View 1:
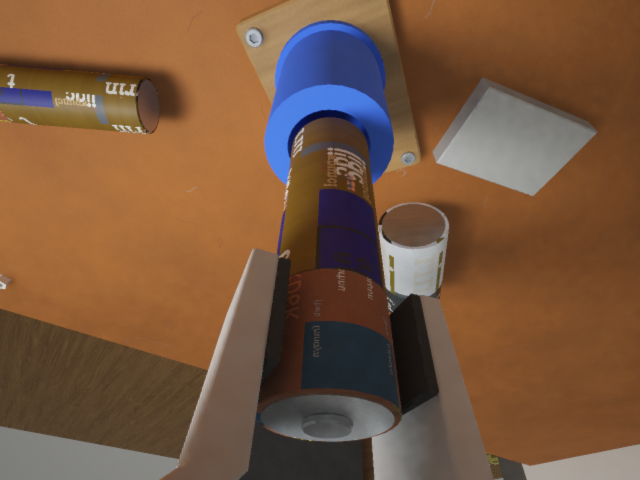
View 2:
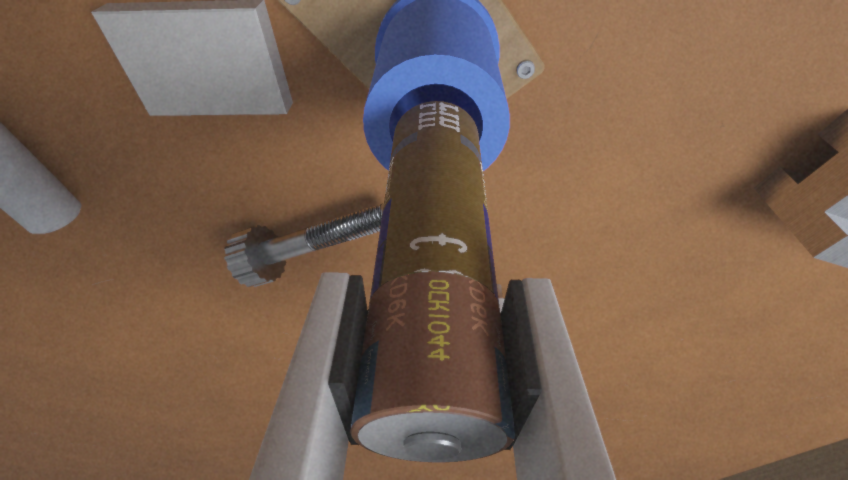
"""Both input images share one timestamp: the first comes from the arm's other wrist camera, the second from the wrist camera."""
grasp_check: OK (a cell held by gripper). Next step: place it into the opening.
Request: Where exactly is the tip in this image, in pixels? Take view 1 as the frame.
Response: (330, 152)
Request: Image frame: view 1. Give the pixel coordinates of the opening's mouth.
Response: (328, 149)
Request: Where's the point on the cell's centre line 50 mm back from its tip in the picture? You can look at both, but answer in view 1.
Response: (328, 303)
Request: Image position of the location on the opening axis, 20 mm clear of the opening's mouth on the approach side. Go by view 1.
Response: (328, 193)
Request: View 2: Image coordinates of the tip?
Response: (436, 140)
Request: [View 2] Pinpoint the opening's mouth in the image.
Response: (435, 129)
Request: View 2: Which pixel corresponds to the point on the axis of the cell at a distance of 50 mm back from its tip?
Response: (433, 309)
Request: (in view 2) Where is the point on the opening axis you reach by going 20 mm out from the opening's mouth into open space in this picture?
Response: (435, 177)
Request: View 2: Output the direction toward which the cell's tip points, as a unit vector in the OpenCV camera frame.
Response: [0.03, -0.72, 0.69]
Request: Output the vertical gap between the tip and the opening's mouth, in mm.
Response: 3 mm
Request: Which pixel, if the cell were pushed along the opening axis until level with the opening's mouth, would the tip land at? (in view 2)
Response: (436, 133)
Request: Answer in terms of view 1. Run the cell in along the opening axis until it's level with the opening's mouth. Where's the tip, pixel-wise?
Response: (330, 146)
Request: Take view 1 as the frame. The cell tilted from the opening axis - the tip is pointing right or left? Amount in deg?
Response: 0°
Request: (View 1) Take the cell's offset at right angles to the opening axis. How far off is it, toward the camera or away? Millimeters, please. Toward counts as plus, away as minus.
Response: +1 mm
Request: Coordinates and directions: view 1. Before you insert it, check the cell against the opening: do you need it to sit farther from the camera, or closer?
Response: Farther
